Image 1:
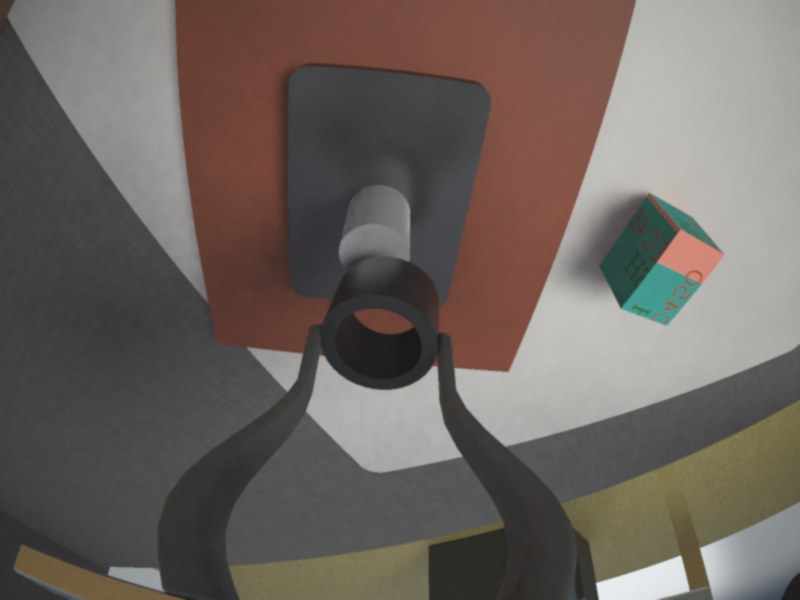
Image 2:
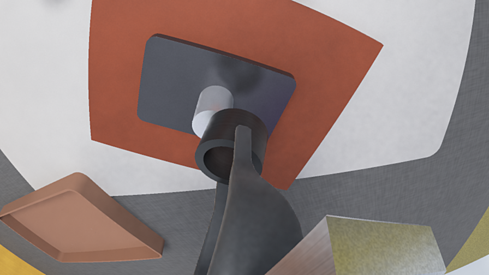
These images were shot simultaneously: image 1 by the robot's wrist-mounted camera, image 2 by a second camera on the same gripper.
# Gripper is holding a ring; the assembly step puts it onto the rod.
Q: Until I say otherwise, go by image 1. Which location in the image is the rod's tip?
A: [374, 254]

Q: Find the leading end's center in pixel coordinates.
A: [387, 302]

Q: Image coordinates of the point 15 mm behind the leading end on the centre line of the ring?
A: [380, 334]

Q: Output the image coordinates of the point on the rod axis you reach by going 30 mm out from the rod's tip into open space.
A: [366, 335]

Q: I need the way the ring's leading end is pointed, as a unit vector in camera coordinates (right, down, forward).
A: [0.09, -0.52, 0.85]

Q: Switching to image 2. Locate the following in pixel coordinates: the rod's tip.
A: [211, 126]

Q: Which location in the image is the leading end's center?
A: [237, 132]

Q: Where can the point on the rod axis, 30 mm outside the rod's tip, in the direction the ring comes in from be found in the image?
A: [203, 174]

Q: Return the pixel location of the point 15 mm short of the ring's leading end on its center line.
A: [230, 156]

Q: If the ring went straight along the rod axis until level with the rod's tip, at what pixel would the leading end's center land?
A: [238, 125]

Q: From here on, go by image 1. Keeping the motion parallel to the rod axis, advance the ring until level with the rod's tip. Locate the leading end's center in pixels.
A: [388, 290]

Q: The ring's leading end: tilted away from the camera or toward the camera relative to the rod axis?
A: Away

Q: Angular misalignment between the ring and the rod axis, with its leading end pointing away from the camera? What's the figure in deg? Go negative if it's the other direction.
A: 9

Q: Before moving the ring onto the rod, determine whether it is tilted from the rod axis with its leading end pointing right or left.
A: Right

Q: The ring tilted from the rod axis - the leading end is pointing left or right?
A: Right

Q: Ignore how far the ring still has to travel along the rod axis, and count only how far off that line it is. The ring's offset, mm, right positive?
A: 4.6 mm

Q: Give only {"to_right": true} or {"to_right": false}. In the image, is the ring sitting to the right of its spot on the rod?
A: {"to_right": true}

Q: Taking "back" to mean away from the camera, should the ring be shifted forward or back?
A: forward

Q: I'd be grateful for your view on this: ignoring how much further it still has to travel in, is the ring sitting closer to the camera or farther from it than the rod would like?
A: farther

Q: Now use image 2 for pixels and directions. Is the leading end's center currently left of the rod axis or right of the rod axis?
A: Right

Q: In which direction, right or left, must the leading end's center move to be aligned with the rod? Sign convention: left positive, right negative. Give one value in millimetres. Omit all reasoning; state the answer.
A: 12.4
